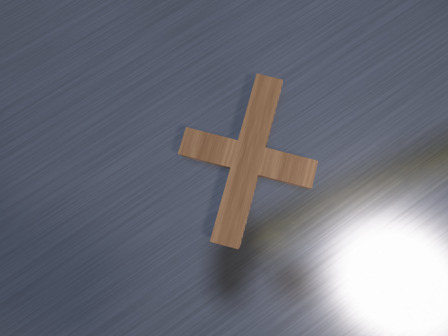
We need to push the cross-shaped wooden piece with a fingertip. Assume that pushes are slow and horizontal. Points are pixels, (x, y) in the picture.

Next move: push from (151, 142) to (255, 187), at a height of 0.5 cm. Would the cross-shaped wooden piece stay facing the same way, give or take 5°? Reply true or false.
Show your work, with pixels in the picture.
In the picture, it goes mostly right.
The center of mass is at (248, 158).
The push's line passes below the center of mass.
Pushing right, below the center of mass, turns it counterclockwise.
Answer: false
